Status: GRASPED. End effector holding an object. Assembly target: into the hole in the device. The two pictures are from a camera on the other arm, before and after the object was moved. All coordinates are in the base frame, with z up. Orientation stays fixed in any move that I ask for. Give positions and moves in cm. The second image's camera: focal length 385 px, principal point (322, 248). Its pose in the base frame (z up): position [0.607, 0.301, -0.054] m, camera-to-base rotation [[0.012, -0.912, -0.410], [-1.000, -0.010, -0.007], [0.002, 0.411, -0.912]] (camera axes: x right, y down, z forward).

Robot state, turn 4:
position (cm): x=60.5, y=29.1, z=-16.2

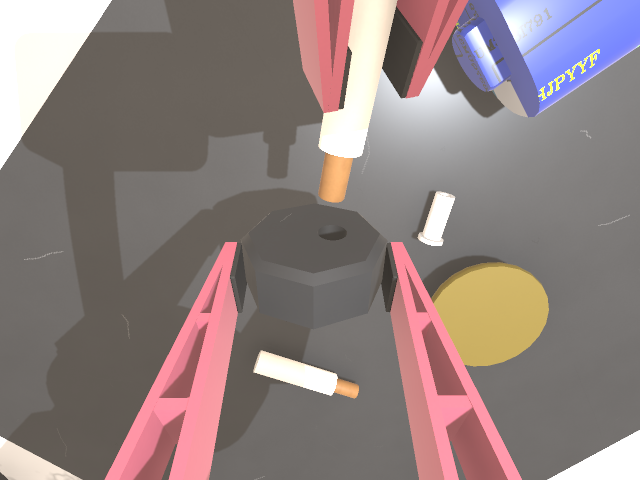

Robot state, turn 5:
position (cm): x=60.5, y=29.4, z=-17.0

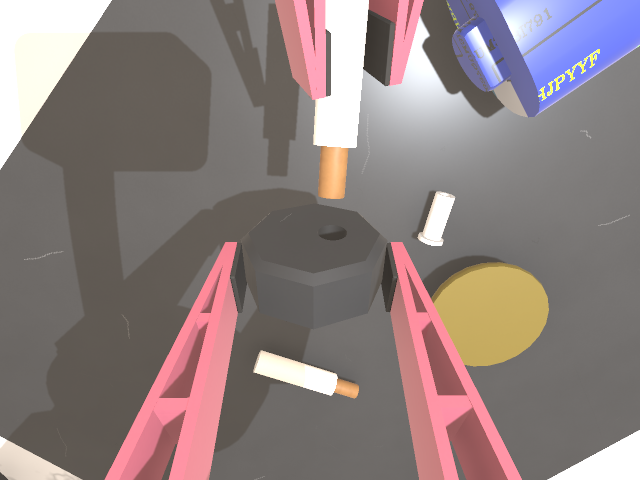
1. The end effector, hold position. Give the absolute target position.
x=60.5, y=29.4, z=-17.0

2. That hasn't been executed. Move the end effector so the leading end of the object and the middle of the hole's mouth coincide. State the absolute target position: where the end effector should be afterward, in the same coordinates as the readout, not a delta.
x=59.4, y=29.3, z=-16.9
